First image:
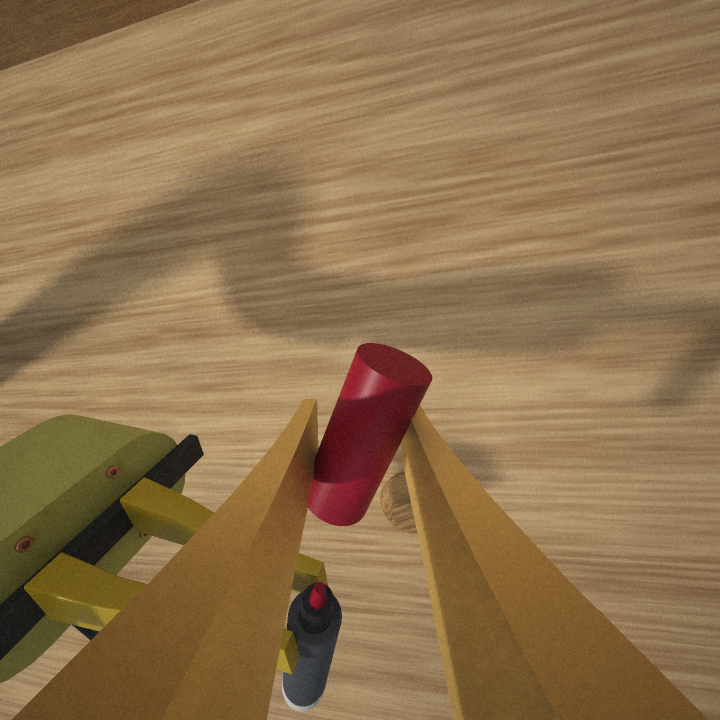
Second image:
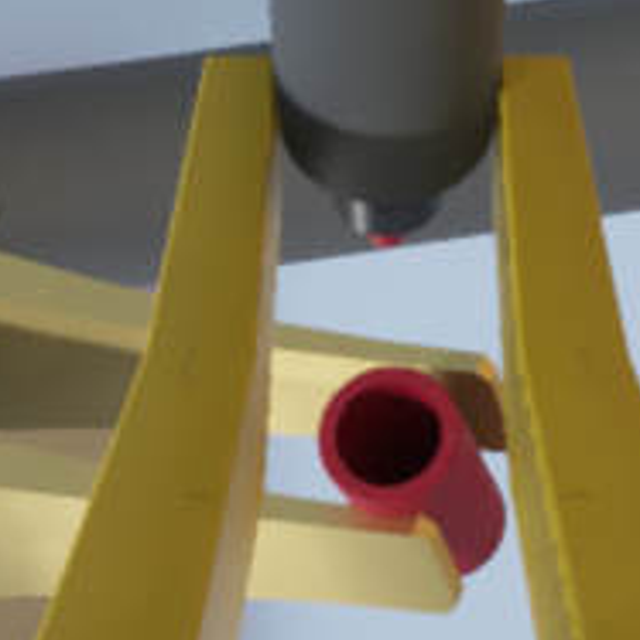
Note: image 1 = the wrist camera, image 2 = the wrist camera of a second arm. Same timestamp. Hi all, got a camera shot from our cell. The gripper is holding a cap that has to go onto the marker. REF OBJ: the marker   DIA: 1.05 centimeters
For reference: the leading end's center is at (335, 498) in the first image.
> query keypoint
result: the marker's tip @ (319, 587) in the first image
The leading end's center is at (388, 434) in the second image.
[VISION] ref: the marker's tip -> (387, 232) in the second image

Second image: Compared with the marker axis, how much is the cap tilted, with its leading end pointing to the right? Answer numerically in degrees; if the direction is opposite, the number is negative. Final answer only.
-11
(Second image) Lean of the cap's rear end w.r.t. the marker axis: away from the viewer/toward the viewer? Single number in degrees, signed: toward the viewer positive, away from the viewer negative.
-9
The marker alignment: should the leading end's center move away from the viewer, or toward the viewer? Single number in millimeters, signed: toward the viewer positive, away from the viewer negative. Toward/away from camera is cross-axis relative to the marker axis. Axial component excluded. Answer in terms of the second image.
0.1
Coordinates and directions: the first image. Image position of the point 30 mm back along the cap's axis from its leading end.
(382, 391)
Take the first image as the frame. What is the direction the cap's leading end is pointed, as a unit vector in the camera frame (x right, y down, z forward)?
[-0.34, 0.85, 0.40]
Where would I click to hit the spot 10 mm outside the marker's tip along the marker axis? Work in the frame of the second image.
(387, 289)
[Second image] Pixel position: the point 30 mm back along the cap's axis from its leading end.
(435, 505)
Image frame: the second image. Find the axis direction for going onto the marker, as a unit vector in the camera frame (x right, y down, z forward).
[0.00, -0.54, -0.84]
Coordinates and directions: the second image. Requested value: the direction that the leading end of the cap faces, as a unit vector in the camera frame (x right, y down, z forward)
[-0.19, -0.39, -0.90]
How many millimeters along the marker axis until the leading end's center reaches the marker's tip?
40.7 mm
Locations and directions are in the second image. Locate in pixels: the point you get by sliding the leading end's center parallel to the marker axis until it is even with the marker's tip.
(388, 231)
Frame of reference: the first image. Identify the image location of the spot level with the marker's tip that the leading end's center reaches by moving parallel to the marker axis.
(320, 587)
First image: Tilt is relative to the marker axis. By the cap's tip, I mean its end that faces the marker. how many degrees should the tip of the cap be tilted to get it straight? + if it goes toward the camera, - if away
-8°
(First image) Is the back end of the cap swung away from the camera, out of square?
Yes
